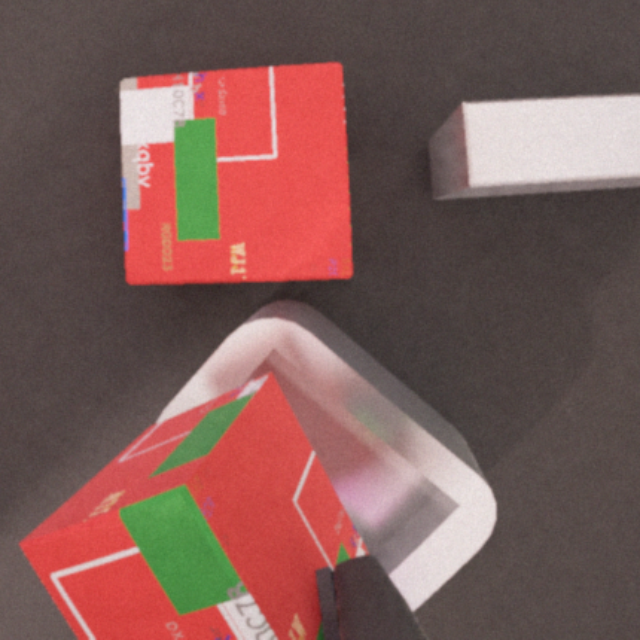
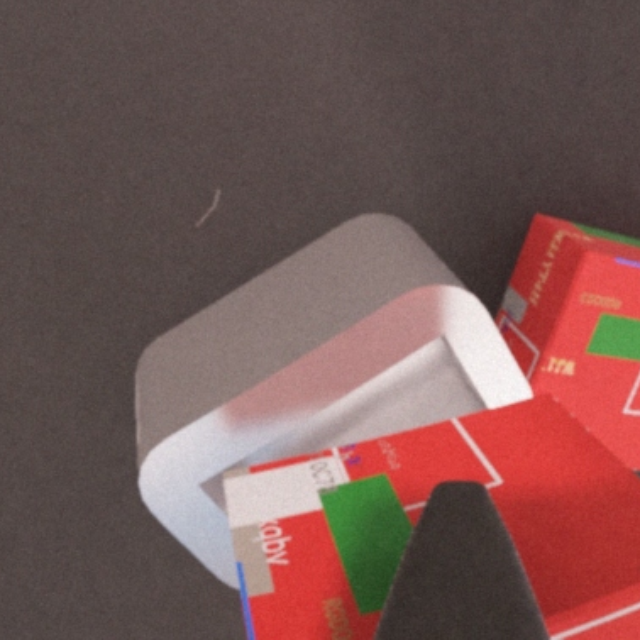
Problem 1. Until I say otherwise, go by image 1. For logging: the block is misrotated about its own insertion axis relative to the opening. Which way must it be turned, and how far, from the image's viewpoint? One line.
counterclockwise 22 degrees

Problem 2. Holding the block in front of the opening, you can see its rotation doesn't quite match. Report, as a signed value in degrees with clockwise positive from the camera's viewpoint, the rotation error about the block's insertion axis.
+22 degrees

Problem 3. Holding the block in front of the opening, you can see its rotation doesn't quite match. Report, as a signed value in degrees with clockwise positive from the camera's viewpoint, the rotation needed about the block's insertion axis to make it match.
-22 degrees

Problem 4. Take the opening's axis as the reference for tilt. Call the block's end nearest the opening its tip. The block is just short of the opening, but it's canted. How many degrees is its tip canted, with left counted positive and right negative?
-4°

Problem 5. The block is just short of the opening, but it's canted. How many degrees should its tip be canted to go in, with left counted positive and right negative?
+4°

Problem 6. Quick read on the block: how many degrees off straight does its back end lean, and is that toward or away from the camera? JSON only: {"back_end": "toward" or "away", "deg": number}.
{"back_end": "away", "deg": 5}

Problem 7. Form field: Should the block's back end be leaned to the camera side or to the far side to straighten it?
The back end should be leaned 5° to the camera side.

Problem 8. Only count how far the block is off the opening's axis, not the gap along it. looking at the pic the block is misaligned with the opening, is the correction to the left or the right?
to the right

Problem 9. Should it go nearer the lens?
Yes
